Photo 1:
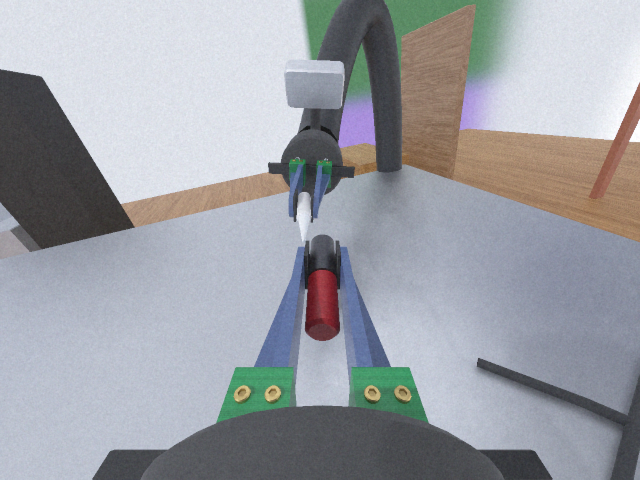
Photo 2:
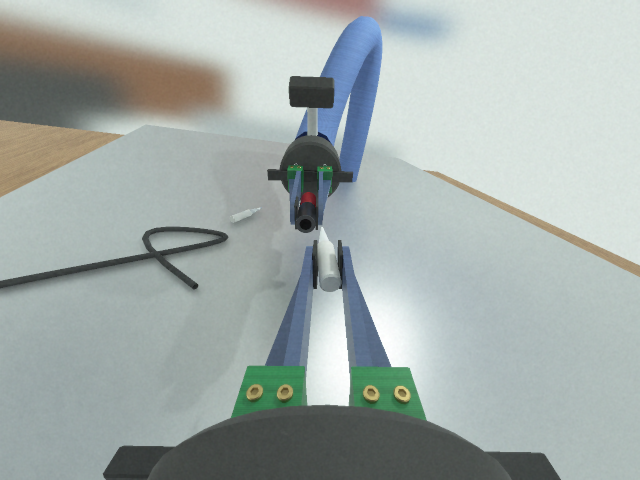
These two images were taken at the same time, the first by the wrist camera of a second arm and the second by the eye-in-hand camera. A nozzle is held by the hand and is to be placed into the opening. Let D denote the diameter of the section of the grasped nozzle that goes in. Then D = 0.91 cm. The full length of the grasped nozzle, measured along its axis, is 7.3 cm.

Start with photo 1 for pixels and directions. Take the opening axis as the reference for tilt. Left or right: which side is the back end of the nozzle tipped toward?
Left

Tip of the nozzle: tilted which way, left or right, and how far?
3° to the right

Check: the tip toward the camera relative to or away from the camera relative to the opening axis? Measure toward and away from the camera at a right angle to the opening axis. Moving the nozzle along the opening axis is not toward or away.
Away

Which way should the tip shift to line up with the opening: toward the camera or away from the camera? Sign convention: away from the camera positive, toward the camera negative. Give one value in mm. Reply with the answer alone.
-1.8

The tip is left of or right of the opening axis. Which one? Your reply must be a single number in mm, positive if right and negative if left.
-13.1
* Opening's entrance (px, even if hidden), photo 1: (322, 243)
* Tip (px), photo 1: (303, 241)
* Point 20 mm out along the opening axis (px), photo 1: (322, 228)
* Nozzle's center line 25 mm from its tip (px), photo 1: (303, 223)
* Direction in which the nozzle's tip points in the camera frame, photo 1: [0.05, 0.57, -0.82]
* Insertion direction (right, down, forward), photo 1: [0.00, 0.57, -0.82]
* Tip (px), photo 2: (321, 227)
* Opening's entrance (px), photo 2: (305, 224)
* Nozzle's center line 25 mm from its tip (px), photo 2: (324, 242)
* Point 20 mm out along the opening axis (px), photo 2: (304, 235)
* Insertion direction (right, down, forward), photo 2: [-0.01, -0.45, 0.89]
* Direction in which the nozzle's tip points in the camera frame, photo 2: [-0.07, -0.45, 0.89]
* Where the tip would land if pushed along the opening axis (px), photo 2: (321, 225)
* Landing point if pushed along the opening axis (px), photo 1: (303, 245)
